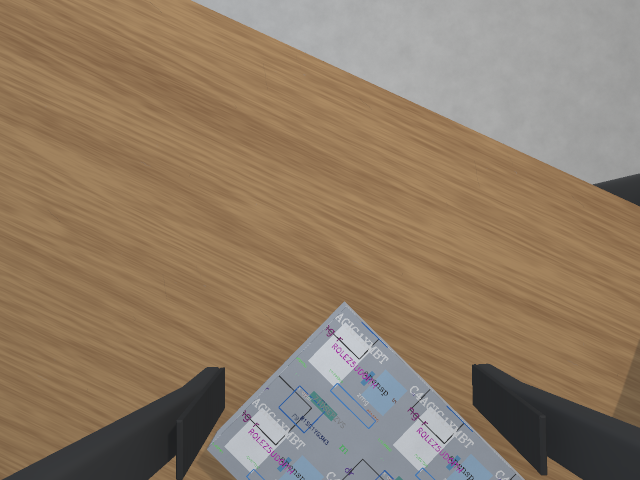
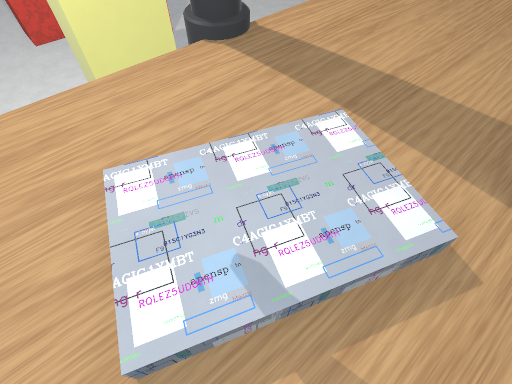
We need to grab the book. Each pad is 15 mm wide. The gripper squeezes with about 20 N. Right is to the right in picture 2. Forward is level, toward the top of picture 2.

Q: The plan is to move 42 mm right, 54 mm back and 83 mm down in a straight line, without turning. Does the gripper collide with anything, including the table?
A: No
